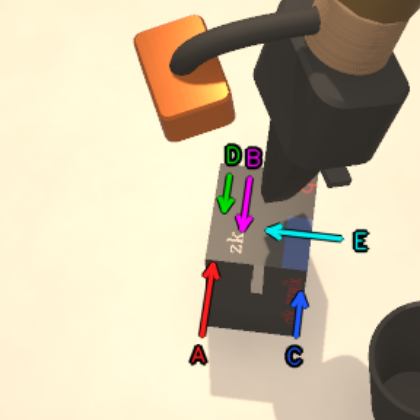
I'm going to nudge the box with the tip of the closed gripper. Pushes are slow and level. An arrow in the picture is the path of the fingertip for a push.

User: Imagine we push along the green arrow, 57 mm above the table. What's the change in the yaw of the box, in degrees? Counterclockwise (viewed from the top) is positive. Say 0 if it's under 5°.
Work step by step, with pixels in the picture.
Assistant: The push goes from [229, 175] to [224, 210].
In the picture, it goes mostly down.
The center of mass is at [260, 253]. Projected to the push's height, it's at [260, 248].
The push's line passes left of the center of mass.
Pushing down, left of the center of mass, turns it counterclockwise.
Answer: 16
